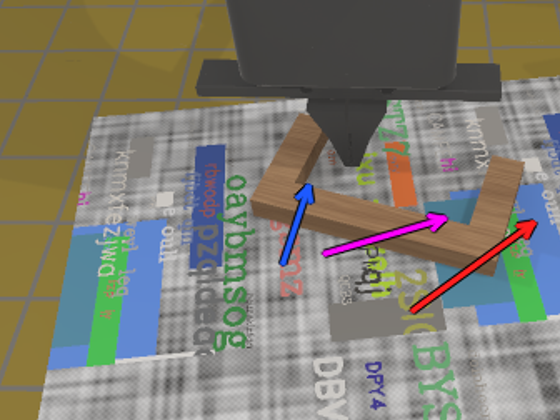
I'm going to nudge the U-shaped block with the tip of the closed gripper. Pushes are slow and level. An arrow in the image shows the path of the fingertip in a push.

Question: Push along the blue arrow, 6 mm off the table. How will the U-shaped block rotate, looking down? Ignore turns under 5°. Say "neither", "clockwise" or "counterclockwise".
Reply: clockwise
